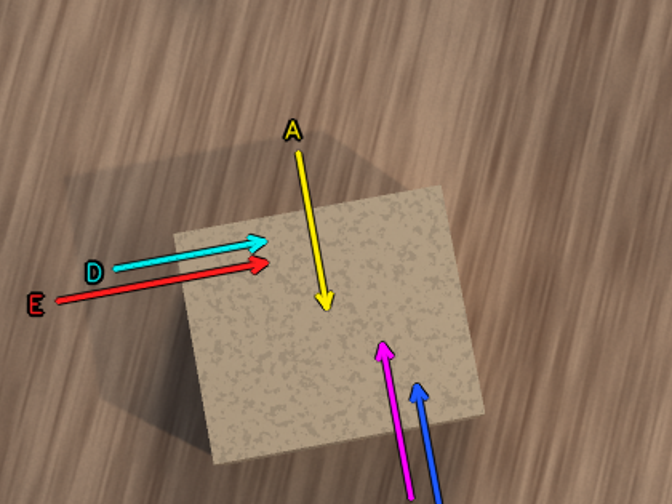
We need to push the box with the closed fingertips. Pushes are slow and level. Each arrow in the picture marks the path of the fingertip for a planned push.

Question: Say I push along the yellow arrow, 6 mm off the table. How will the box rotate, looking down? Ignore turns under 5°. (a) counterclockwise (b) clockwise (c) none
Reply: c
